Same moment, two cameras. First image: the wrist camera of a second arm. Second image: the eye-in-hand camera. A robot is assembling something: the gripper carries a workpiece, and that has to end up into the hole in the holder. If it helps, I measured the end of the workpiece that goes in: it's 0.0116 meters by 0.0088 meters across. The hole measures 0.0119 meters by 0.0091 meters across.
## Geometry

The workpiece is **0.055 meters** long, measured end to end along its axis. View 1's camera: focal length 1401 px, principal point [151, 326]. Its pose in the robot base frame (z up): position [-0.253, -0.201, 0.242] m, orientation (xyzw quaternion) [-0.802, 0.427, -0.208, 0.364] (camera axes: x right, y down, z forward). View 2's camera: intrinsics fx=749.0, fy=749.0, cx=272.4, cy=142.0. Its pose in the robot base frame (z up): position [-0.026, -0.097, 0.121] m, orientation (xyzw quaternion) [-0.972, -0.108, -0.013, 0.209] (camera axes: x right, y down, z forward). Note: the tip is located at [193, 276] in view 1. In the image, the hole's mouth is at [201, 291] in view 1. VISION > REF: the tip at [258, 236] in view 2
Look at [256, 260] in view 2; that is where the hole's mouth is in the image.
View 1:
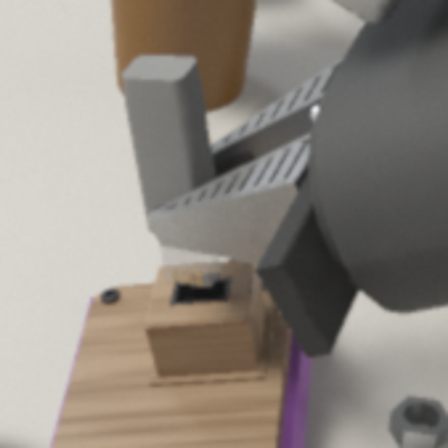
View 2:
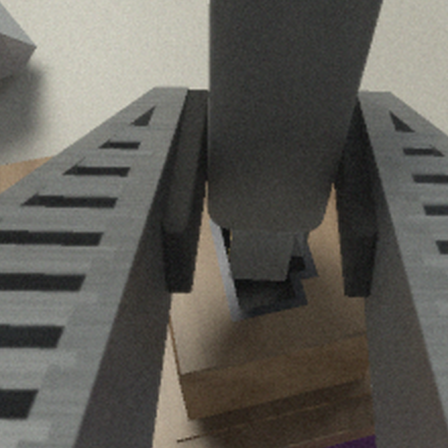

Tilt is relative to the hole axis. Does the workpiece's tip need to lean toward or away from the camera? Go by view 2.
It needs to lean toward the camera.

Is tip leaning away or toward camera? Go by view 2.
away

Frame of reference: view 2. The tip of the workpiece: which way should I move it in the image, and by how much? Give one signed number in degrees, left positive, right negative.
-4°

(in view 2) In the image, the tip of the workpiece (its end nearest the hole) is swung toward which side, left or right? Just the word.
left

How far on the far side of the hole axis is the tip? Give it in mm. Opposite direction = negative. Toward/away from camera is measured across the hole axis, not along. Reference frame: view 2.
1.1

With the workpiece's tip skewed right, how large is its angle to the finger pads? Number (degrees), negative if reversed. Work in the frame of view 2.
-4

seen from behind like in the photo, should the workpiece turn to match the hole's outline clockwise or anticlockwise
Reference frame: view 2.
anticlockwise

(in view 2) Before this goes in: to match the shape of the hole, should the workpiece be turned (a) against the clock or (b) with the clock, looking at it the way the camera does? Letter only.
a
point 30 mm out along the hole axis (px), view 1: [176, 188]
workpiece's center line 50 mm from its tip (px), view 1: [162, 88]
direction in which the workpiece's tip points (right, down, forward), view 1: [0.15, 0.80, 0.58]
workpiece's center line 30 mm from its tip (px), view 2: [279, 75]
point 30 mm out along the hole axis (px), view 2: [256, 107]
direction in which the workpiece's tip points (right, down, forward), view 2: [-0.08, 0.57, 0.82]
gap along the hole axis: 4.2 mm
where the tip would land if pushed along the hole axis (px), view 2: [258, 252]
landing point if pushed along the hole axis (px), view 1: [197, 290]
